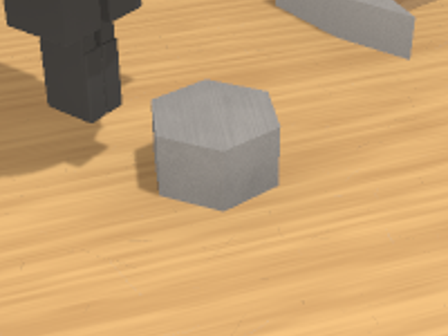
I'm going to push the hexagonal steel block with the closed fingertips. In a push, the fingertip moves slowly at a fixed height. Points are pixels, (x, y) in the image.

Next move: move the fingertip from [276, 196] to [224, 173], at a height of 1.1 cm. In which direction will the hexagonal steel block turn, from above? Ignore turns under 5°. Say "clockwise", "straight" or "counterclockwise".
clockwise
